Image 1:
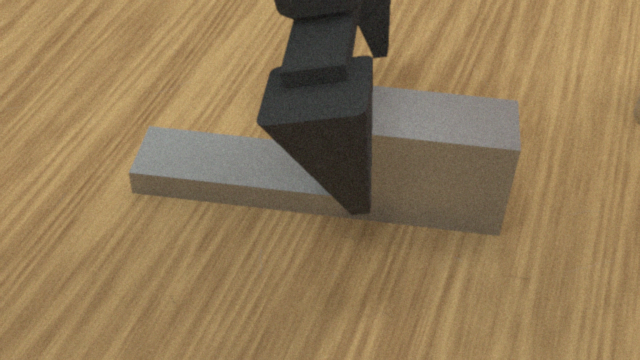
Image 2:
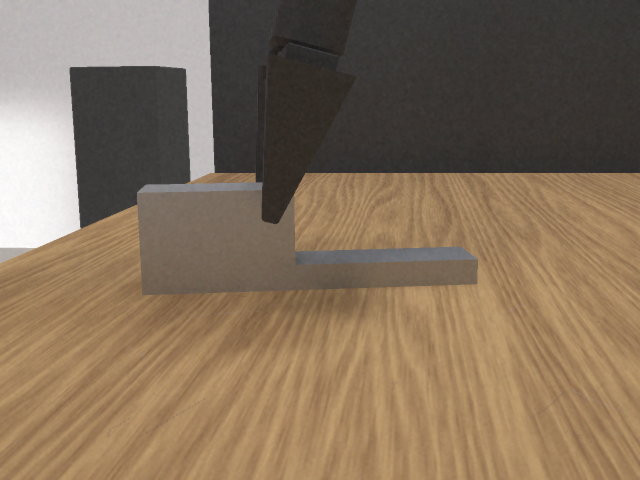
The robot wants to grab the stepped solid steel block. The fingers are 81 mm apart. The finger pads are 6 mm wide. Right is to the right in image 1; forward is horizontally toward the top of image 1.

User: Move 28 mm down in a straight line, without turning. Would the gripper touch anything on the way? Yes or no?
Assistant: No
